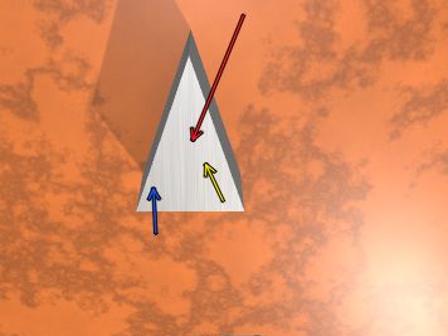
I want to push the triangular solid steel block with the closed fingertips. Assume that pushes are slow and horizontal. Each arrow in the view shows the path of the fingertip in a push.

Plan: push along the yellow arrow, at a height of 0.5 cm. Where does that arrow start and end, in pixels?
From (223, 200) to (205, 164)

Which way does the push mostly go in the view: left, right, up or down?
up

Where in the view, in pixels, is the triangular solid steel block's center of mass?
(190, 146)

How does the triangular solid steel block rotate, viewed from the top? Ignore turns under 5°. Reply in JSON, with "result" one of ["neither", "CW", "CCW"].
{"result": "neither"}
